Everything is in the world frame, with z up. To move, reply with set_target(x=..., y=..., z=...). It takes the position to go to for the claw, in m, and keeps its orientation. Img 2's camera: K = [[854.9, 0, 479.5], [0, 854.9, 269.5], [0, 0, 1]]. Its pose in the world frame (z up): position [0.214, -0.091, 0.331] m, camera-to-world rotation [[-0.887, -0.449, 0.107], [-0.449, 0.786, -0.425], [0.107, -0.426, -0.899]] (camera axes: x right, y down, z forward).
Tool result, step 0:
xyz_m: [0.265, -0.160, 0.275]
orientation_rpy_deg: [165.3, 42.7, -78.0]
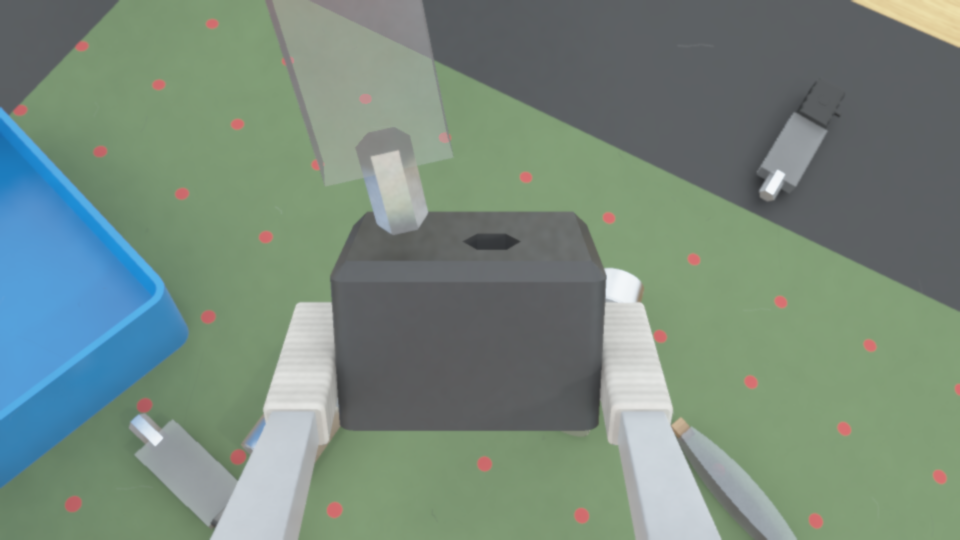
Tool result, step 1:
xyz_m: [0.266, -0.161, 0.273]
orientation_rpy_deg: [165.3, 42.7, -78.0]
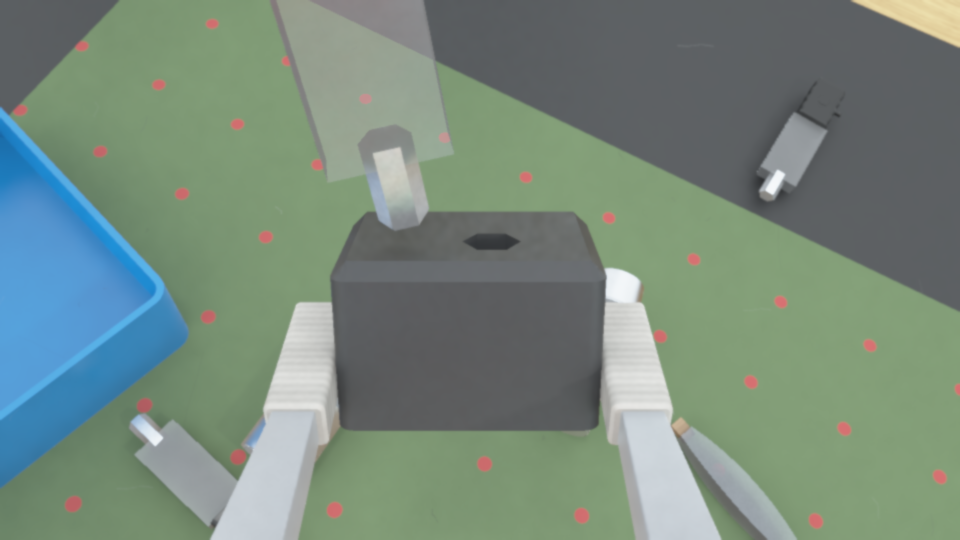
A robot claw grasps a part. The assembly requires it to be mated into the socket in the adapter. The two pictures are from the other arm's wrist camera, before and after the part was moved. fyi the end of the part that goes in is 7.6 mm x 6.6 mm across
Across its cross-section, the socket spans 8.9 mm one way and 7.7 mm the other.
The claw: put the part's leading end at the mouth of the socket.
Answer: set_target(x=0.253, y=-0.164, z=0.272)
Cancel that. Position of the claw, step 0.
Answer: [0.265, -0.160, 0.275]
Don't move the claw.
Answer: set_target(x=0.266, y=-0.161, z=0.273)
